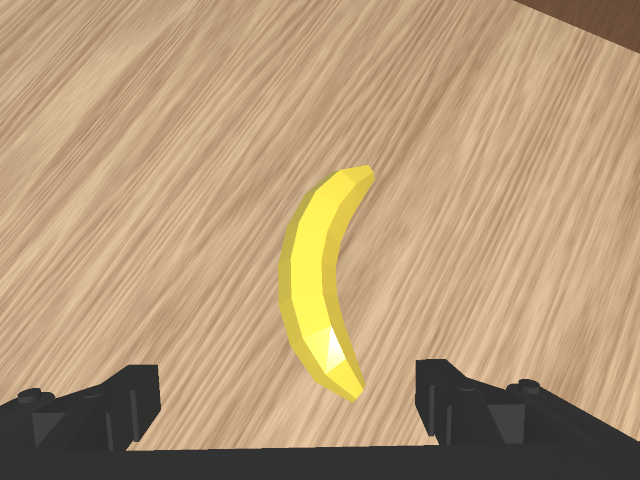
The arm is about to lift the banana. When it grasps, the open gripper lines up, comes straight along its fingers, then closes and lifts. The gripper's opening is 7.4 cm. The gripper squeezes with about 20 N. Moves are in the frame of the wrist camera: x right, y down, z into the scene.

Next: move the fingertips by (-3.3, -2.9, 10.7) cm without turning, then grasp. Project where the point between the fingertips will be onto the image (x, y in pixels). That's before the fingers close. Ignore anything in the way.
(242, 264)

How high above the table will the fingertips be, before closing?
0.5 cm

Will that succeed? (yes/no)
no
